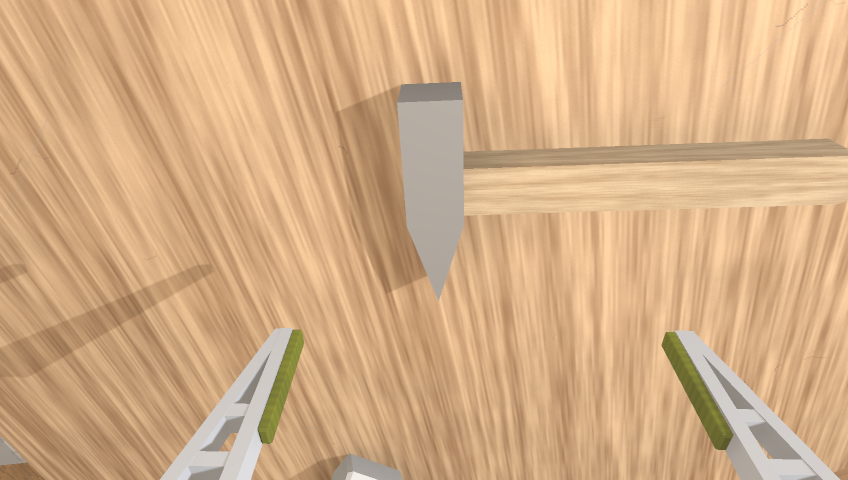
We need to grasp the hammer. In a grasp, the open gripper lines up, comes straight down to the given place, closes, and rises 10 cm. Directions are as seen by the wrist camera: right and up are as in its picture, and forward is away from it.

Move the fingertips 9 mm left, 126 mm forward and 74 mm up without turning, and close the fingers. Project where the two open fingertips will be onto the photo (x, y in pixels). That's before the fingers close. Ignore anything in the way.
(347, 135) and (521, 134)

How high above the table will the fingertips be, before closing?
8 mm

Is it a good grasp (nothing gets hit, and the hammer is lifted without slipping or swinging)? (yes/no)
yes

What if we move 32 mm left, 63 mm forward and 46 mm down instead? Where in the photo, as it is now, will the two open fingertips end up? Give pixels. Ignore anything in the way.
(256, 429) and (489, 431)

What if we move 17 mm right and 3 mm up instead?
(373, 322) and (733, 324)

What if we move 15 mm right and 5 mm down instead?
(364, 356) and (724, 359)

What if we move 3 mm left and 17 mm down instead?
(289, 407) and (648, 411)
